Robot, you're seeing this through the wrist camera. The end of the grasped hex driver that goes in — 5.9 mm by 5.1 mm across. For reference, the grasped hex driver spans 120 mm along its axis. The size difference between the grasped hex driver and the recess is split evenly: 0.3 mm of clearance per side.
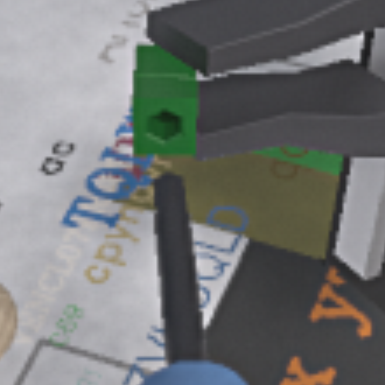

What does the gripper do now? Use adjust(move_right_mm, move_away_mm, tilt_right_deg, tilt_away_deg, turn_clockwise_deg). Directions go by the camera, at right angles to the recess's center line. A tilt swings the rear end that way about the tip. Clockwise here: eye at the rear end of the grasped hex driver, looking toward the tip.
adjust(-0.9, 1.4, -4, 0, 5)
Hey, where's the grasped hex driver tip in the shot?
(168, 184)
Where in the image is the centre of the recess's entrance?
(164, 127)
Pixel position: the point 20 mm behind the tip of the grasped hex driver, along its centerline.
(175, 255)
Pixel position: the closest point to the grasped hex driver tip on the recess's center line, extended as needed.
(162, 191)
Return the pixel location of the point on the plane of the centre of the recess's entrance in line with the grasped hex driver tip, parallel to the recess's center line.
(169, 120)
